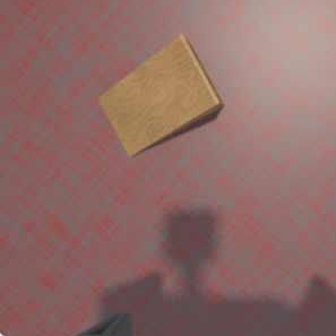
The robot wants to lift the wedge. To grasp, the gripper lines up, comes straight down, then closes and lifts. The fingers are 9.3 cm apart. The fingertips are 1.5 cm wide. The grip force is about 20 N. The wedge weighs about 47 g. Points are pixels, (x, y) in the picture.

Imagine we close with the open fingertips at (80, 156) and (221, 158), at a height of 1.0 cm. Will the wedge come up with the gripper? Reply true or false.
false
